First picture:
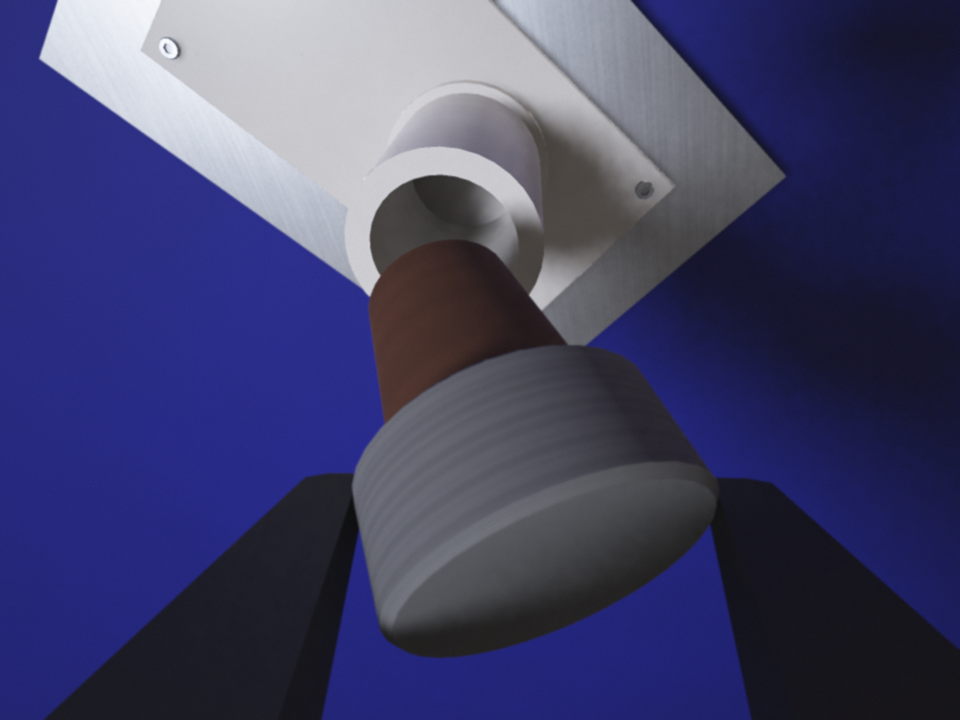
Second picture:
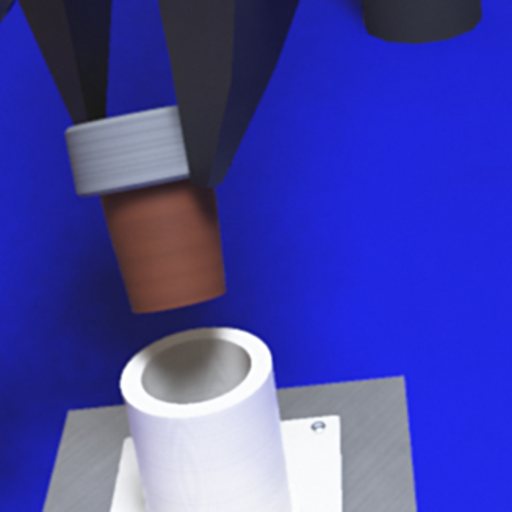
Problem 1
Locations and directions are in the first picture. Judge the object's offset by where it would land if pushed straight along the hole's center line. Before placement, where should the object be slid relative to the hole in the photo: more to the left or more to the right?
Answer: It should be slid more to the left.
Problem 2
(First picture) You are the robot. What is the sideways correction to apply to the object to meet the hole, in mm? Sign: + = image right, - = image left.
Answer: -2 mm
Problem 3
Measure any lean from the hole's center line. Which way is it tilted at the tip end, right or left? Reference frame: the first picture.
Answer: left
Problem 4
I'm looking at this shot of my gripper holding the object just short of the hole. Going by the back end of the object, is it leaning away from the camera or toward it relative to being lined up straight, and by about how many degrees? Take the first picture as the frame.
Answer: Away from the camera, 5°
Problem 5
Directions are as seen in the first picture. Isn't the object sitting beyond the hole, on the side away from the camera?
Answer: No
